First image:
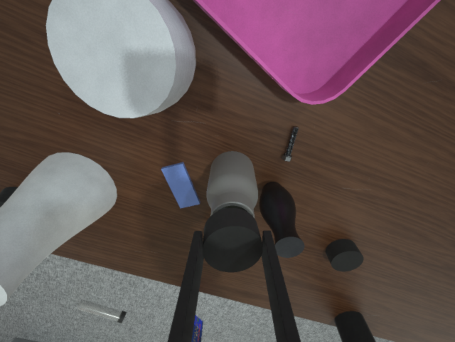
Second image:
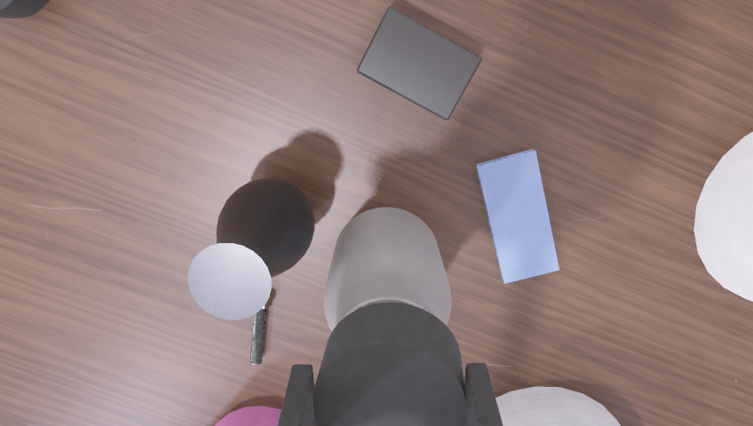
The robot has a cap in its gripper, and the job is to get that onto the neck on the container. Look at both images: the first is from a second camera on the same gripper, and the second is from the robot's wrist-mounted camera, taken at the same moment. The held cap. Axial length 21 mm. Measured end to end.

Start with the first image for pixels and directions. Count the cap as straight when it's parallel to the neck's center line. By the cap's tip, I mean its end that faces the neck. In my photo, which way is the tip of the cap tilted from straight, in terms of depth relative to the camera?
Away from the camera
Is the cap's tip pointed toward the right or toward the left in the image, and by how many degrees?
Toward the left, 4°
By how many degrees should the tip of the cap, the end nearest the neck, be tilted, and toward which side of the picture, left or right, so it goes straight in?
4° to the right
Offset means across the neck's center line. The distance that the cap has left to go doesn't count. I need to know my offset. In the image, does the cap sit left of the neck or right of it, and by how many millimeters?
Left of it, 1.2 mm
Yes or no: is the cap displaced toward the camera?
No
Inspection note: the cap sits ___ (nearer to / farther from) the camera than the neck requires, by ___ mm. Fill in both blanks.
Farther from, 1.6 mm
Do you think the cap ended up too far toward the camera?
No
